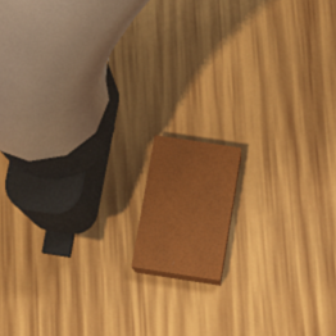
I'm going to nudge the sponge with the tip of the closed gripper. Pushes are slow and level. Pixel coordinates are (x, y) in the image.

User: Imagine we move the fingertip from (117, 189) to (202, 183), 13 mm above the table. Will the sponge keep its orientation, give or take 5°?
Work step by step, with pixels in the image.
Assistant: In the image, it goes mostly right.
The center of mass is at (187, 210).
The push's line passes above the center of mass.
Pushing right, above the center of mass, turns it clockwise.
Answer: No
